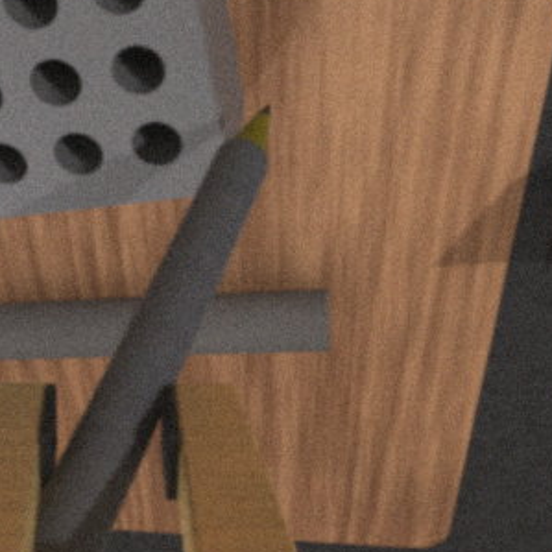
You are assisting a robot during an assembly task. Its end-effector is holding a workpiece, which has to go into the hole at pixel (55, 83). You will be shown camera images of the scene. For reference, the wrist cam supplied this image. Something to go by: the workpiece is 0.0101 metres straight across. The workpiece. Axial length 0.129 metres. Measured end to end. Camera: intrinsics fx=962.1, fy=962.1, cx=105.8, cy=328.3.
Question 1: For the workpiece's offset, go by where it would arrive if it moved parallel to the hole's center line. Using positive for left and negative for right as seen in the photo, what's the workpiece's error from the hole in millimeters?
-43 mm

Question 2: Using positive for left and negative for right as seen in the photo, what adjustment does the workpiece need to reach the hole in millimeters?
+43 mm

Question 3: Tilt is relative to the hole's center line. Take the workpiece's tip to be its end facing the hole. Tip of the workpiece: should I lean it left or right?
Left.

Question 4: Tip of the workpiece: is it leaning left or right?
Right.

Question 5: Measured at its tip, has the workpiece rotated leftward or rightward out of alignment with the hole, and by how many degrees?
Rightward, 12°

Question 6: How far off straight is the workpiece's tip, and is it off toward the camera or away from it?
2°, toward the camera

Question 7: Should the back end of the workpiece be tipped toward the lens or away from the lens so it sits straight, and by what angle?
Toward the lens, 2°

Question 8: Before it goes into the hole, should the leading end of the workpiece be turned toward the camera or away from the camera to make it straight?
away

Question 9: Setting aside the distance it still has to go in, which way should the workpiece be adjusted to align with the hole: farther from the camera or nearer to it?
Farther

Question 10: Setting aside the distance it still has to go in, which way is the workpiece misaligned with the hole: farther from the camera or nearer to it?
Nearer
